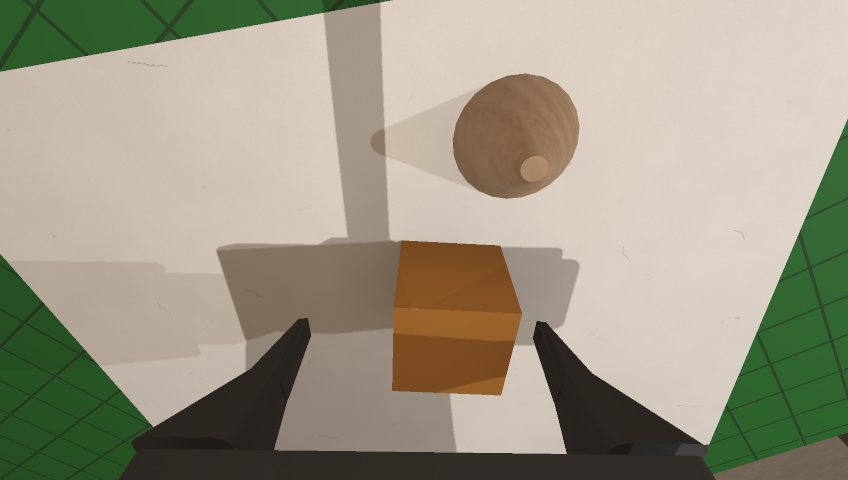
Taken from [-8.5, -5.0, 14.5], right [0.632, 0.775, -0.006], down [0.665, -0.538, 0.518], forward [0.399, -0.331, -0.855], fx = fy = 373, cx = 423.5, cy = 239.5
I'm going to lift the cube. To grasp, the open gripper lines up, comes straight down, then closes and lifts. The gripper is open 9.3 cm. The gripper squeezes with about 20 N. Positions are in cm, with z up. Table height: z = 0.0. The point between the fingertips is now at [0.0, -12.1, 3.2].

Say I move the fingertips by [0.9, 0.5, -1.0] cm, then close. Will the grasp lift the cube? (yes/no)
yes
